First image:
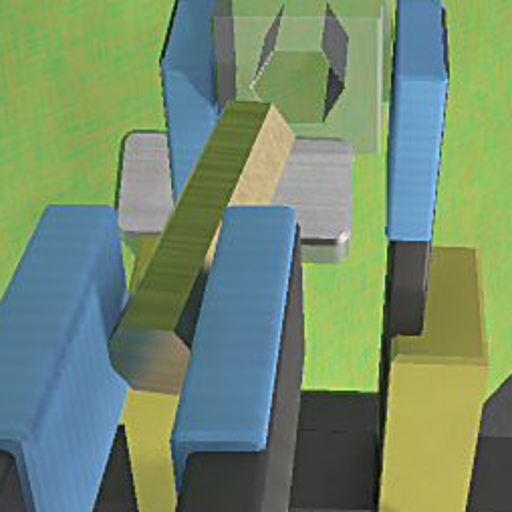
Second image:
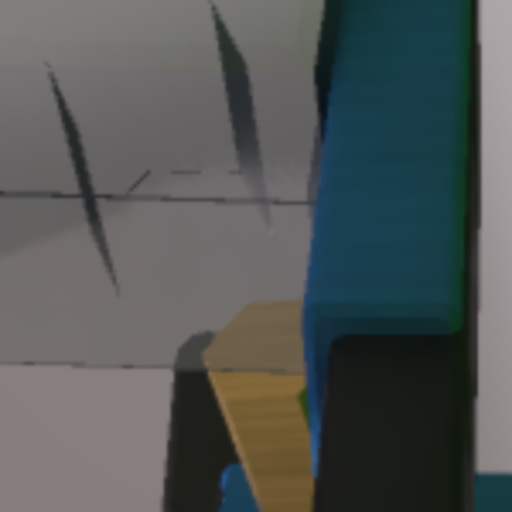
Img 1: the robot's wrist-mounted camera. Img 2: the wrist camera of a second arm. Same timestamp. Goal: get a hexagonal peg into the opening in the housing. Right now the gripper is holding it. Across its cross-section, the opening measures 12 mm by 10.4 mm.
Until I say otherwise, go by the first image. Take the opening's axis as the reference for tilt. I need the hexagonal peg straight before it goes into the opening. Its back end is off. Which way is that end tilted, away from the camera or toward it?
Away from the camera.
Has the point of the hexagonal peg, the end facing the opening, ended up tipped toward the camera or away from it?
Toward the camera
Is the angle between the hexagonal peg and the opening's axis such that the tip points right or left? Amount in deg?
7° right
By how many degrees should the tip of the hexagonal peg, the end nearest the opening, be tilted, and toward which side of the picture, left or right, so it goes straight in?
7° to the left
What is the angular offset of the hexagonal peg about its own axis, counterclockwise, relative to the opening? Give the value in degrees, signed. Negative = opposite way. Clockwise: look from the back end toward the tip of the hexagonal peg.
0
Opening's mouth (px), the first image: [298, 89]
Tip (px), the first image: [253, 131]
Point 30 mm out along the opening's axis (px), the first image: [278, 209]
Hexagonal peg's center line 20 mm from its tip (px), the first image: [204, 243]
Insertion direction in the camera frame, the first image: [0.00, -0.49, 0.87]
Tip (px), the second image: [271, 348]
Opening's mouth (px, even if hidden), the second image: [183, 239]
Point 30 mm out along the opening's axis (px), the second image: [232, 475]
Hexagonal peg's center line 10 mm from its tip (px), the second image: [303, 441]
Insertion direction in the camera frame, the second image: [-0.01, -0.73, -0.69]
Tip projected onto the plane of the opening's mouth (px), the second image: [250, 226]
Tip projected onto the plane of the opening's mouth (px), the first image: [265, 80]
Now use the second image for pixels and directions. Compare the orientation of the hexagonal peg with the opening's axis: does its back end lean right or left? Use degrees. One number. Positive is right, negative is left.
+6
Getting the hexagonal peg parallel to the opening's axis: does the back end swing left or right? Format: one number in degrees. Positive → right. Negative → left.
-6
